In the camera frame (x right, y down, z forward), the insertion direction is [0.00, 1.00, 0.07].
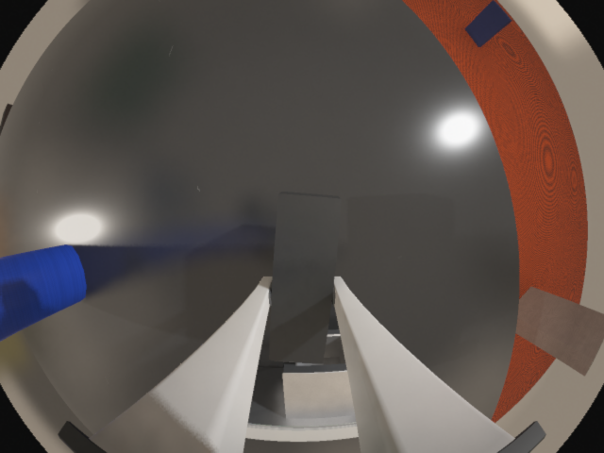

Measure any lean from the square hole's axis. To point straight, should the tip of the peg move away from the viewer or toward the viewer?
away

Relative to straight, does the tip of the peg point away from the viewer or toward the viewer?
toward
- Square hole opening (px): x=321, y=348
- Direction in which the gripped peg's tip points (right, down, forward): [-0.08, 1.00, 0.01]
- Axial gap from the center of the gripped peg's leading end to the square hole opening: 3.3 mm
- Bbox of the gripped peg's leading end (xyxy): [271, 337, 320, 363]
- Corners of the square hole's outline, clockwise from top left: x=297, y=336, x=341, y=334, x=350, y=361, x=296, y=364
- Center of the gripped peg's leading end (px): x=296, y=349
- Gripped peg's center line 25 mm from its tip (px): x=300, y=309

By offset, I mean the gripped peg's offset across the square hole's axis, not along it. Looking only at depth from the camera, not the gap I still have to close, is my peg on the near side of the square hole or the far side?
It's on the near side.

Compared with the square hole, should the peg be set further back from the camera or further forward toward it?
Further back

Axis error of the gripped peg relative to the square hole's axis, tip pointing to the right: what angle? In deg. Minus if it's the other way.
-5

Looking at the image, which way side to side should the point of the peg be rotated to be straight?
Right
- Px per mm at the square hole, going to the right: 1.8

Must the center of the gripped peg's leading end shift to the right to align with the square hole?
Yes
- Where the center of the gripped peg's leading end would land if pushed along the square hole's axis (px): x=296, y=354
